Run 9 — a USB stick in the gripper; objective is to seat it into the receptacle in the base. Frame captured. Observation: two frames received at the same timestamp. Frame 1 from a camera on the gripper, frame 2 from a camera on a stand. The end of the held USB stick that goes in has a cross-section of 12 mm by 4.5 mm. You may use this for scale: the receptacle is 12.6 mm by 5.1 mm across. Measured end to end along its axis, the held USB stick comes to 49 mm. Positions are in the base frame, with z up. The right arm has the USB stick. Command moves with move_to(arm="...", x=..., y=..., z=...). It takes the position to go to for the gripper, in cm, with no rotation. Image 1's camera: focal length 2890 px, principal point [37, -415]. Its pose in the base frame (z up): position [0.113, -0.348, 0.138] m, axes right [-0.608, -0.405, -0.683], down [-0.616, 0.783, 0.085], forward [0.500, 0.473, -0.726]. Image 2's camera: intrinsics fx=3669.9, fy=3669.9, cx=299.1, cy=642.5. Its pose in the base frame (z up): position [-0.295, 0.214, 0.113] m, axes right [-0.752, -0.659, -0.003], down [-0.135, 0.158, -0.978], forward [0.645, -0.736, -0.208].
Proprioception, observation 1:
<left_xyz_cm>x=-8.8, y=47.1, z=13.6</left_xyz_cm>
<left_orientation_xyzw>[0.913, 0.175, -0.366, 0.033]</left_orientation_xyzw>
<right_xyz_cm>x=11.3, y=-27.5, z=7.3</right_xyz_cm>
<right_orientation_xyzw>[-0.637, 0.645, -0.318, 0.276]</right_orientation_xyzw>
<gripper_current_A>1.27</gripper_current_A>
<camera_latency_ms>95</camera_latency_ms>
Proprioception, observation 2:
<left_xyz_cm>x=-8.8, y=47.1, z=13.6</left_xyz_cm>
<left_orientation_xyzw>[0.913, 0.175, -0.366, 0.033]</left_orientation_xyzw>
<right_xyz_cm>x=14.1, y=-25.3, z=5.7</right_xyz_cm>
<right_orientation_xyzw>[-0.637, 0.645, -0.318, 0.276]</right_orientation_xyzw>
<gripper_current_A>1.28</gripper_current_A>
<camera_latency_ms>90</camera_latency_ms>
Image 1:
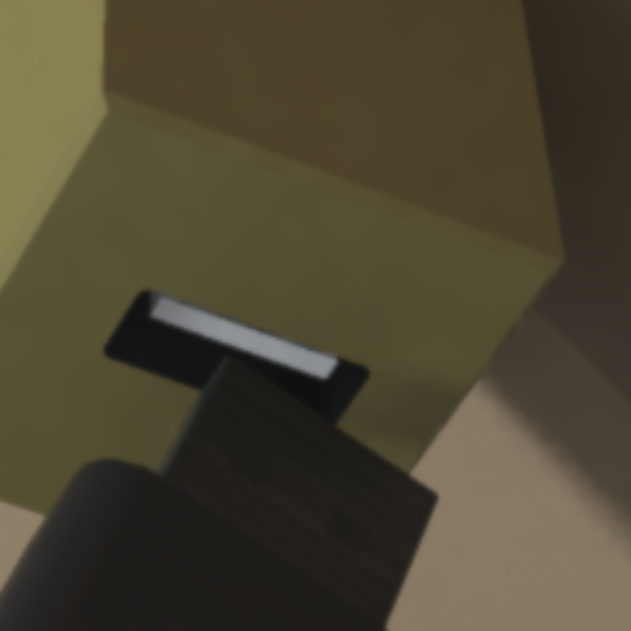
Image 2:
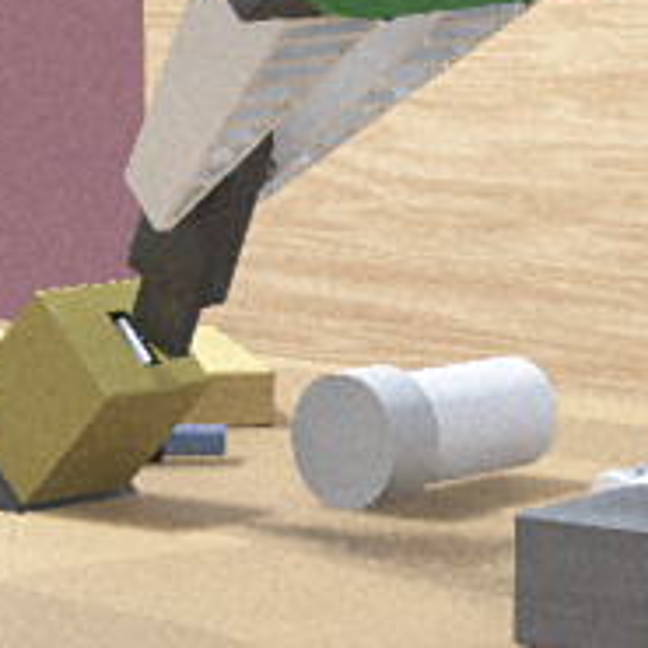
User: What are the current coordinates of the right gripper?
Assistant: x=14.1, y=-25.3, z=5.7
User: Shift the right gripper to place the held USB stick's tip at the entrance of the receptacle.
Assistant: move_to(arm="right", x=14.7, y=-25.3, z=5.7)
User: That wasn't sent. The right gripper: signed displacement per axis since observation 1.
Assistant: x=2.8, y=2.2, z=-1.6
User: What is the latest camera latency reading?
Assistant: 90 ms
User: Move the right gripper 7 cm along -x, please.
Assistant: move_to(arm="right", x=7.1, y=-25.3, z=5.7)
